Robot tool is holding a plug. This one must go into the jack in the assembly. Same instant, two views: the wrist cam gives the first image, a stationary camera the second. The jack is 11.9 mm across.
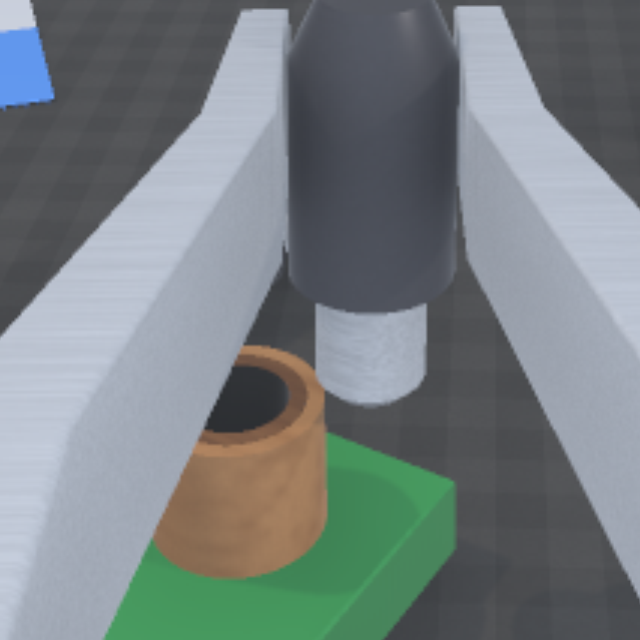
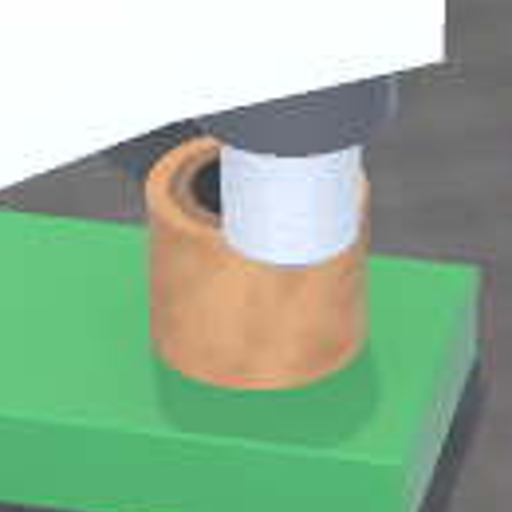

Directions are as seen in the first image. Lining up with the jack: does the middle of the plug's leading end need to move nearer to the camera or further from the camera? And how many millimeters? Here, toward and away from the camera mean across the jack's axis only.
3 mm further
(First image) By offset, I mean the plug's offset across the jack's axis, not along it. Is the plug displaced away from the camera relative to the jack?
No
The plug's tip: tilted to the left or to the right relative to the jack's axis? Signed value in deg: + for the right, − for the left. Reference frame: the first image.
-1
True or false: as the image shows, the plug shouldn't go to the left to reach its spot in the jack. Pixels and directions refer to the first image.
False
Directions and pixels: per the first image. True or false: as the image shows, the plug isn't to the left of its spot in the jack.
True
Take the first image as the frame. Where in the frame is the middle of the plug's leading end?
(370, 382)
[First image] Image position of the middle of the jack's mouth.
(234, 398)
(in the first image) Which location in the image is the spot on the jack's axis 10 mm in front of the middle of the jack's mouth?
(230, 317)
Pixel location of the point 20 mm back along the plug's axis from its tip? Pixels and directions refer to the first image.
(372, 215)
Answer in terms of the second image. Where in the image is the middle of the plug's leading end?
(290, 244)
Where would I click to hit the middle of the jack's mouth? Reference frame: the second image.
(256, 186)
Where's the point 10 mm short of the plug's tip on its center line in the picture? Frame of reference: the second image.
(290, 143)
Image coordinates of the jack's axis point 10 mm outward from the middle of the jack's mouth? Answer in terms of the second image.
(256, 86)
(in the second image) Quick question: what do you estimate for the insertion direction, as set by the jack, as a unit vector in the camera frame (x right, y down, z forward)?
[0.01, 0.78, 0.62]
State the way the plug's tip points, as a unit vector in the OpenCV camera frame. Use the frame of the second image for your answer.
[0.00, 0.77, 0.64]
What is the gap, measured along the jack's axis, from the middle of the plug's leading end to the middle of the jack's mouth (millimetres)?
3
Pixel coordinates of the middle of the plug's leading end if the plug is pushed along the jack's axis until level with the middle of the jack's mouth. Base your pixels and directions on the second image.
(290, 274)
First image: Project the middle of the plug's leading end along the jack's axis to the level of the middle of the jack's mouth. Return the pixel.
(370, 407)
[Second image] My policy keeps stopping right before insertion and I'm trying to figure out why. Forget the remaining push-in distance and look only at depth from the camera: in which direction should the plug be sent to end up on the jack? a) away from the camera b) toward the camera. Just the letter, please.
a
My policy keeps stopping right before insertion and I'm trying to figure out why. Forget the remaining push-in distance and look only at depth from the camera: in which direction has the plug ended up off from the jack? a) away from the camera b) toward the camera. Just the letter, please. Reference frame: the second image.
b
